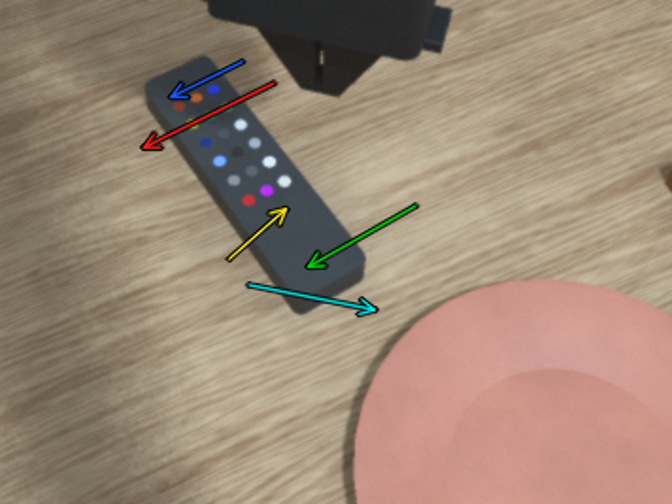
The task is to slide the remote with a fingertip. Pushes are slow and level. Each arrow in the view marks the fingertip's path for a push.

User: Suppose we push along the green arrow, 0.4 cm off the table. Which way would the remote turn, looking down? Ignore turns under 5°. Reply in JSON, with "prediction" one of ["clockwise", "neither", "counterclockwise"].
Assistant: {"prediction": "clockwise"}
